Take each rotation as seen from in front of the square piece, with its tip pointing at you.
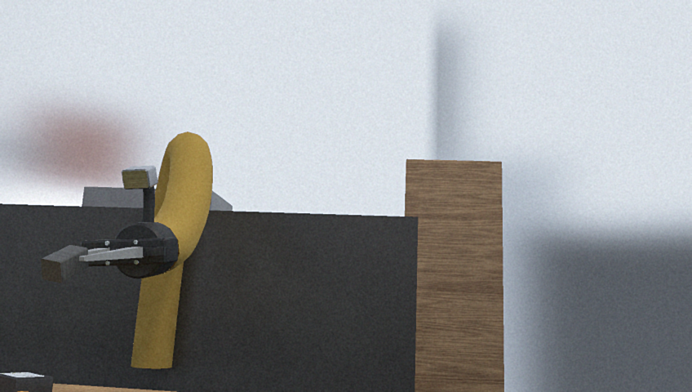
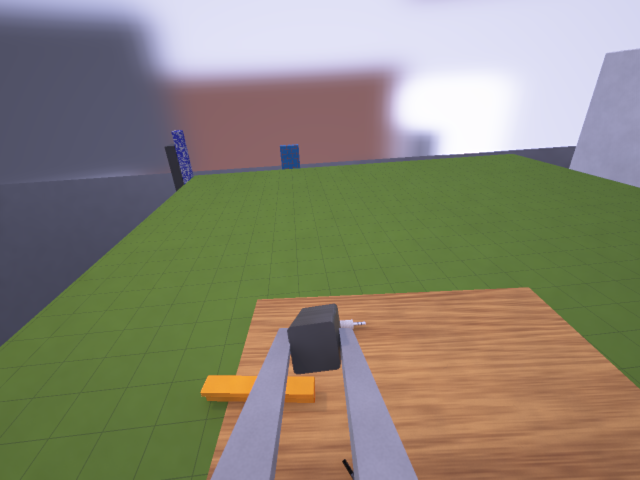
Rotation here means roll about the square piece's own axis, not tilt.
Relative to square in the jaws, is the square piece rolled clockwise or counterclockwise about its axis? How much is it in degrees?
10 degrees clockwise

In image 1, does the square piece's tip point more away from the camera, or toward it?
Toward

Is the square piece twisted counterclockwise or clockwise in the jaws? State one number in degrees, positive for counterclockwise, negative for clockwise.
-10

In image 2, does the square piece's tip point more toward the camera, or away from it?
Away
